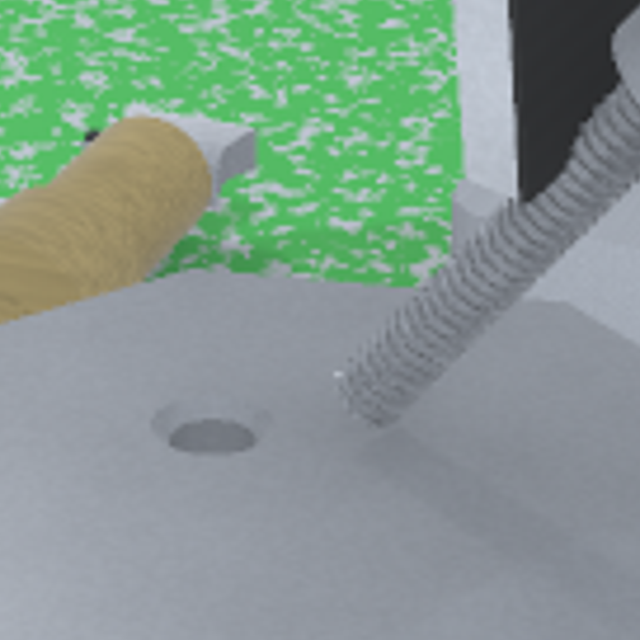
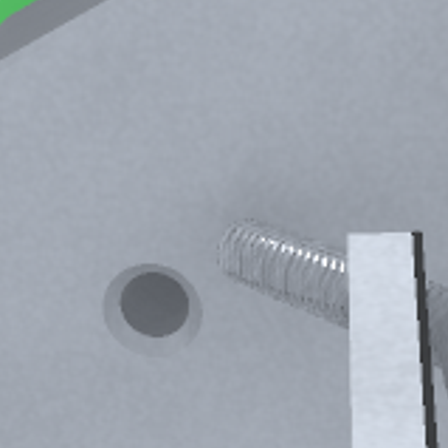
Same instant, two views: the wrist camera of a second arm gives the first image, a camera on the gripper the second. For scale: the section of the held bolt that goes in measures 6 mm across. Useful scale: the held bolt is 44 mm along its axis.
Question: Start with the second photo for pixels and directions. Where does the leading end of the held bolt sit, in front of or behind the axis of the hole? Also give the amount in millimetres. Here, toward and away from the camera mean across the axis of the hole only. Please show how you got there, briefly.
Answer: The second photo: leading end at (244, 250), hole at (152, 311)
The first photo: leading end at (365, 397), hole at (212, 424)
Let g be the gap along the axis, d the offset away from the second photo's camera, and s the offset to the right in the second photo
s ≈ 6.0 mm
In the second photo it looks -8.1 mm out along the axis: 0.43 g + 0.9 d - 0.04 s = -8.1
In the first photo it looks 2.0 mm out along the axis: 0.87 g - 0.25 d - 0.42 s = 2.0
Solving: g = 2.4 mm, d = -9.9 mm
Final answer: in front, 9.9 mm
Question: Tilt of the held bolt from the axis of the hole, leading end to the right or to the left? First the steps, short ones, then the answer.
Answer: Leading end at (244, 250)
30 mm back along its center line: (439, 325)
If it were straight, that would be at (198, 398)
The difference has a component of 203.7 px to the right
At about 13.36 px/mm, that's 203.7 / 13.36 = 15.2 mm
Its tail end leans asin(15.2 / 30) = 30° that way, so its leading end points to the left
Final answer: left
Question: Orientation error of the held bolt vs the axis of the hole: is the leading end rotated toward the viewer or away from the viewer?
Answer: away
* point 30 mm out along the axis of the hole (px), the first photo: (215, 60)
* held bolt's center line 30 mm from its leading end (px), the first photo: (603, 158)
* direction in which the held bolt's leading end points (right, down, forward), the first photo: [-0.61, 0.60, 0.53]
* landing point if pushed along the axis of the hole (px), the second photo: (247, 240)
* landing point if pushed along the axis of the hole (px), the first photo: (364, 425)
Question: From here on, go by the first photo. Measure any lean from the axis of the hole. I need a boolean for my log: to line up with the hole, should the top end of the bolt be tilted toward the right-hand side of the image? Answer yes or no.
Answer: no
